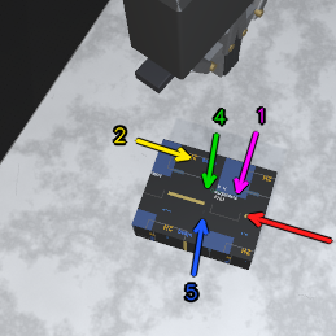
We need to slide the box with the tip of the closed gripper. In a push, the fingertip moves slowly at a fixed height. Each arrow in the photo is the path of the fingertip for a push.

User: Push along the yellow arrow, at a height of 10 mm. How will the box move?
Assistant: It slides, and turns clockwise by about 20° (seen from above).
